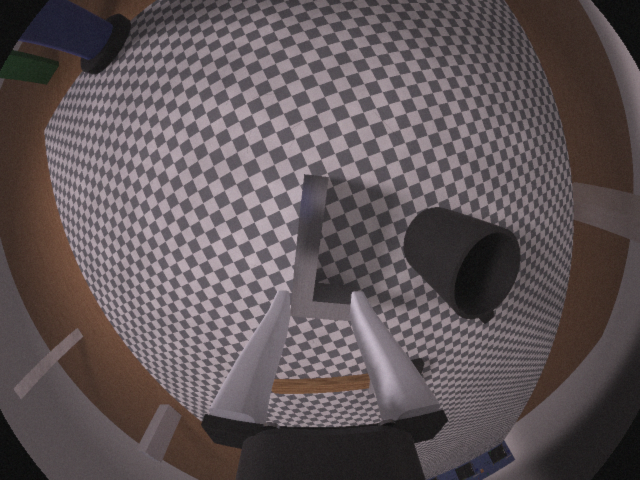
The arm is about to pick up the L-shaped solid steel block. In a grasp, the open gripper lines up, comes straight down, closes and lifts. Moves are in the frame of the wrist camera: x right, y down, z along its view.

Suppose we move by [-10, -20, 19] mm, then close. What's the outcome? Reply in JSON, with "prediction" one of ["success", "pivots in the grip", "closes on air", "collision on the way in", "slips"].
{"prediction": "closes on air"}

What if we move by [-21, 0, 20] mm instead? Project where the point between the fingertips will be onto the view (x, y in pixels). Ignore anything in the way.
[292, 297]

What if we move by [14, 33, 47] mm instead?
[335, 324]

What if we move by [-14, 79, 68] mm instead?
[307, 357]

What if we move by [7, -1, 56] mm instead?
[328, 286]
